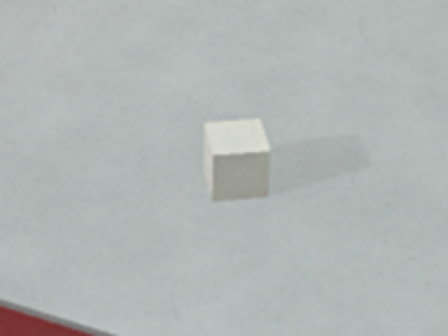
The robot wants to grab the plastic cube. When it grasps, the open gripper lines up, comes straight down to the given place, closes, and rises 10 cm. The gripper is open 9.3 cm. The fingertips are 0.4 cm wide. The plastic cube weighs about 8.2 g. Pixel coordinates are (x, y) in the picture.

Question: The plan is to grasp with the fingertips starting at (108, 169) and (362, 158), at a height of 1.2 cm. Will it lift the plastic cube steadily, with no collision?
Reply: Yes
